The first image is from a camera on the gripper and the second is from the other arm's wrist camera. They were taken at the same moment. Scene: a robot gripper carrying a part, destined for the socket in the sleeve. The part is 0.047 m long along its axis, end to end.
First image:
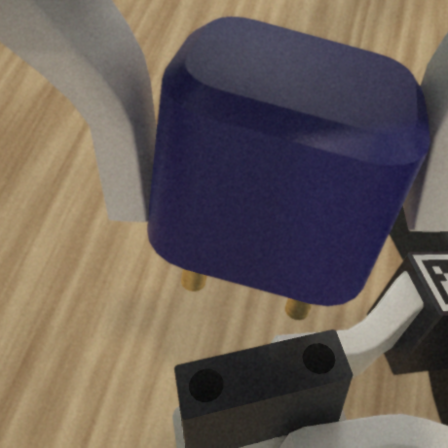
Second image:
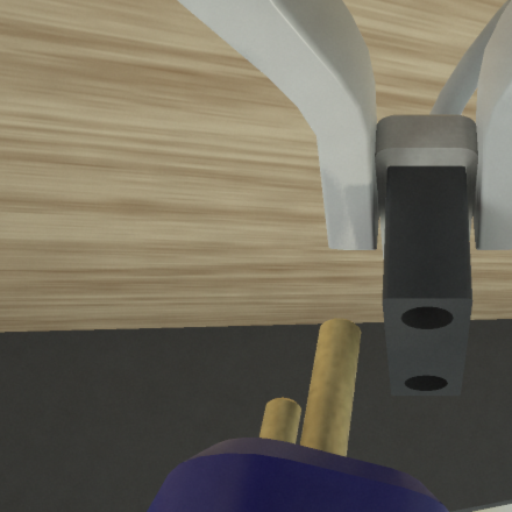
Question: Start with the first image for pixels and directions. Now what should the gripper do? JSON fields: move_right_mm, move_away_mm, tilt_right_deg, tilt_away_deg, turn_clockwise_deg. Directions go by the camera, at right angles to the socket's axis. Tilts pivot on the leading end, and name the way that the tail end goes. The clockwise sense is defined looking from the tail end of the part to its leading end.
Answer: {"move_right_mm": 3.9, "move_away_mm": -12.8, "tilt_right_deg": -9, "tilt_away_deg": -5, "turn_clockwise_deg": -26}
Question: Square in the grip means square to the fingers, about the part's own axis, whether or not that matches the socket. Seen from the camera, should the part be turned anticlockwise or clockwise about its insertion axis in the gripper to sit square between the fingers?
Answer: Anticlockwise
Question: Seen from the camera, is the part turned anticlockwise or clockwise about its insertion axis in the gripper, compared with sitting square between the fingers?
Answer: Clockwise
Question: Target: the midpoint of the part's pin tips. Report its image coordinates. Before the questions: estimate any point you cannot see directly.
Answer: (244, 297)
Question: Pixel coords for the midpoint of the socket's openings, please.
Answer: (264, 371)
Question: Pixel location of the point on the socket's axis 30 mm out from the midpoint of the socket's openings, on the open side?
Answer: (273, 259)
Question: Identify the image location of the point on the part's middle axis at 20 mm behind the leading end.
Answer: (266, 218)
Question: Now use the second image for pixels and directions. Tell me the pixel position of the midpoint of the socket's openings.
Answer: (426, 353)
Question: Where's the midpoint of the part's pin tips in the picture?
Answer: (310, 368)
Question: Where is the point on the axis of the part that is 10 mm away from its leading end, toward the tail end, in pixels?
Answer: (295, 454)
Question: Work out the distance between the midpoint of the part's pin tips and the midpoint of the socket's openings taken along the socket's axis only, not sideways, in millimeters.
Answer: 2
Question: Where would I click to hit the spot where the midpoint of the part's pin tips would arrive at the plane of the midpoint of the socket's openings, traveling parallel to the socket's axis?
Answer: (312, 354)
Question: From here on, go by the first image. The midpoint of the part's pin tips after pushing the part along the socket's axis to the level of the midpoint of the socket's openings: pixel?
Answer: (244, 302)
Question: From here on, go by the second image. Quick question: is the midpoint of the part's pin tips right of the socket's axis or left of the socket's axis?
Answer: Left
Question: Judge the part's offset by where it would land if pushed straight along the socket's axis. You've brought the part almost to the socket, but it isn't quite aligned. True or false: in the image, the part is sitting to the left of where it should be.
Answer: True
